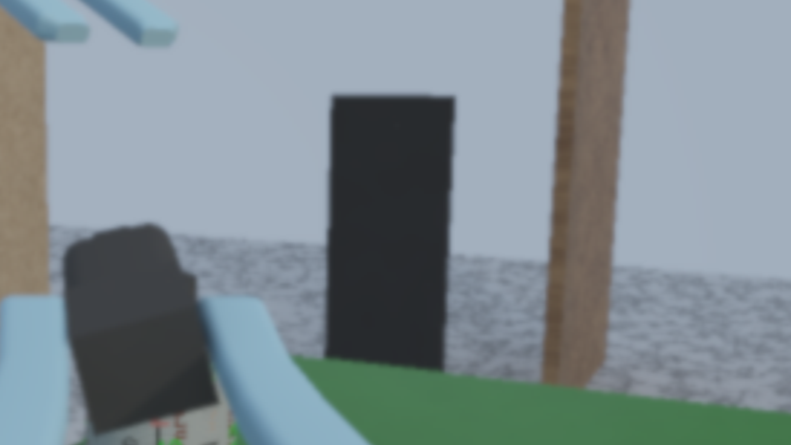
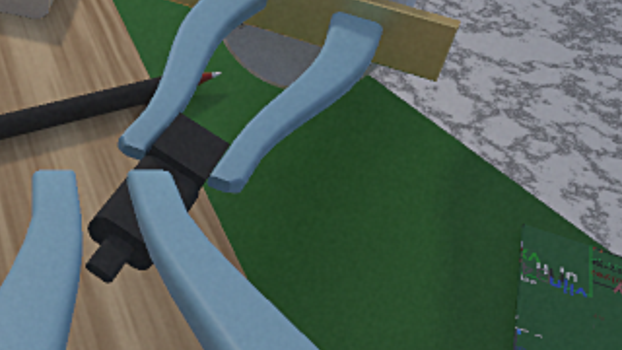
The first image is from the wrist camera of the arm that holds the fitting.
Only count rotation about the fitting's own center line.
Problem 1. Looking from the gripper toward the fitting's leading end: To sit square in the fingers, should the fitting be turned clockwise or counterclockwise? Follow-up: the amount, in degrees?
16° clockwise
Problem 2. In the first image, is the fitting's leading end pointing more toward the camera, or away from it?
Away
